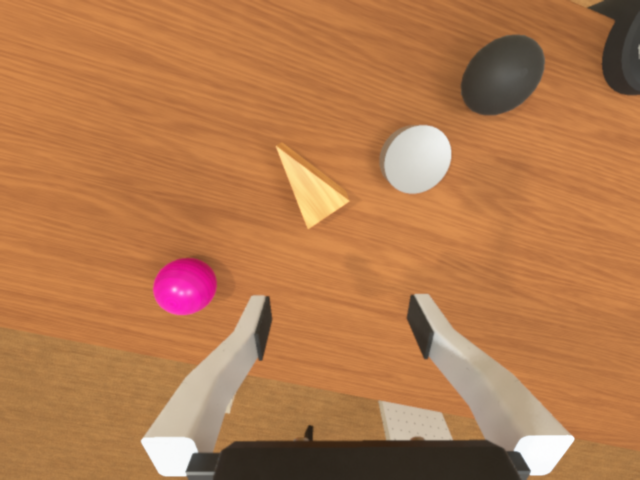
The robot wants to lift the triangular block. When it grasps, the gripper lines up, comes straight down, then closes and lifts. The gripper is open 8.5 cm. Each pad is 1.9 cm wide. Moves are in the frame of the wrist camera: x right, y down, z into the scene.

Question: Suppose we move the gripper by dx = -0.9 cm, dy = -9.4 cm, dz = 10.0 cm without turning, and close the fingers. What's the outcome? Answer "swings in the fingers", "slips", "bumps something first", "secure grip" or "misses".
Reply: secure grip

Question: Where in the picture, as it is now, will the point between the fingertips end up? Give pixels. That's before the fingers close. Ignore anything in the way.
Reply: (322, 188)

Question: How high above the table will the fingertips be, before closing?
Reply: 2.6 cm

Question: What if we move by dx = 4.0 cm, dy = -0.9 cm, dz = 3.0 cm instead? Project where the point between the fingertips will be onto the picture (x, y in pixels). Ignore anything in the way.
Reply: (390, 284)

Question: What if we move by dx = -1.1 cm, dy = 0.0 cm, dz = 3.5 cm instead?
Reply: (321, 294)

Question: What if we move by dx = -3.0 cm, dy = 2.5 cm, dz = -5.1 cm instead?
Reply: (278, 399)

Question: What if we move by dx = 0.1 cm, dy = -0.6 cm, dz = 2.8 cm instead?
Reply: (337, 288)

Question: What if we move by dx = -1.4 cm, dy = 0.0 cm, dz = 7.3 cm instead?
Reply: (317, 285)

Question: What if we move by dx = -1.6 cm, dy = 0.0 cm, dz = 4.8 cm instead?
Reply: (315, 291)

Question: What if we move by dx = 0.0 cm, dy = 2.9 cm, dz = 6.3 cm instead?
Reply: (333, 320)

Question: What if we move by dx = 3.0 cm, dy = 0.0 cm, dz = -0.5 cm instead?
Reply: (390, 309)
